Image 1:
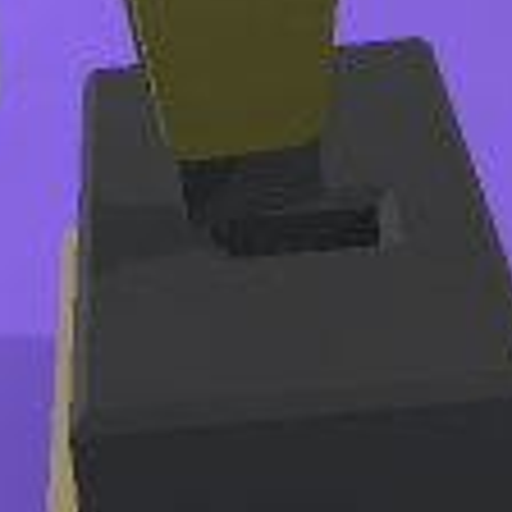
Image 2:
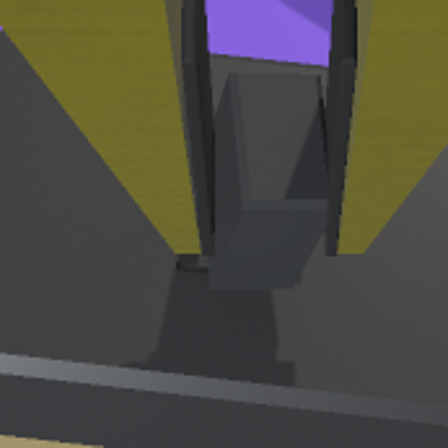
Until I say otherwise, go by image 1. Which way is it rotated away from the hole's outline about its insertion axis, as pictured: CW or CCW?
CCW
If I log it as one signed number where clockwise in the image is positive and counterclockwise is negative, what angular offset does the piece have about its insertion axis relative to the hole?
-13°
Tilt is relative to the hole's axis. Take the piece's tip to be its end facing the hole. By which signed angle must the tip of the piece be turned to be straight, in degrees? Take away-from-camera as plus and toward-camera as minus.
-12°
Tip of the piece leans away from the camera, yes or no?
Yes
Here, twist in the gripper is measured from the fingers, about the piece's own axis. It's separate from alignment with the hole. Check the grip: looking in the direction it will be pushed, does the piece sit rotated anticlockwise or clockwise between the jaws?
It sits rotated anticlockwise between the jaws.
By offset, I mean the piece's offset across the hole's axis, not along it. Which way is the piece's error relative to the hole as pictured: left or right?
Left
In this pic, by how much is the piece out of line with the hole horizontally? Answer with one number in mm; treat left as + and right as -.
+6 mm
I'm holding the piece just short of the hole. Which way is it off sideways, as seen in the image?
Left.
